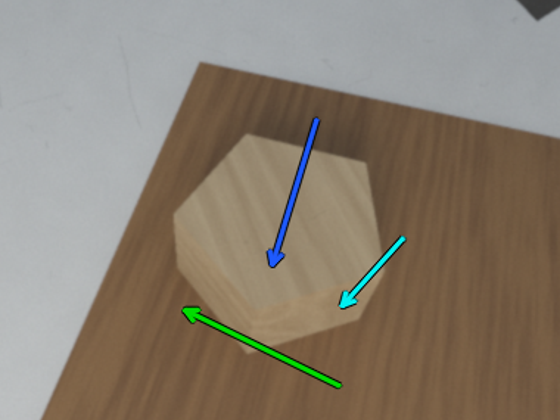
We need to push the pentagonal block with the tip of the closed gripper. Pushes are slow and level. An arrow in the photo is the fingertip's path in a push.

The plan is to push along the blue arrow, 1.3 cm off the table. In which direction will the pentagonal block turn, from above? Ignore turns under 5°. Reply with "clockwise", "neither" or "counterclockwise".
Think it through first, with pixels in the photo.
The push goes from (316, 120) to (272, 264).
In the photo, it goes mostly down.
The center of mass is at (278, 242). Projected to the push's height, it's at (277, 250).
The push's line passes through the center of mass.
Pushing down, through the center of mass, slides it with almost no turn.
Answer: neither
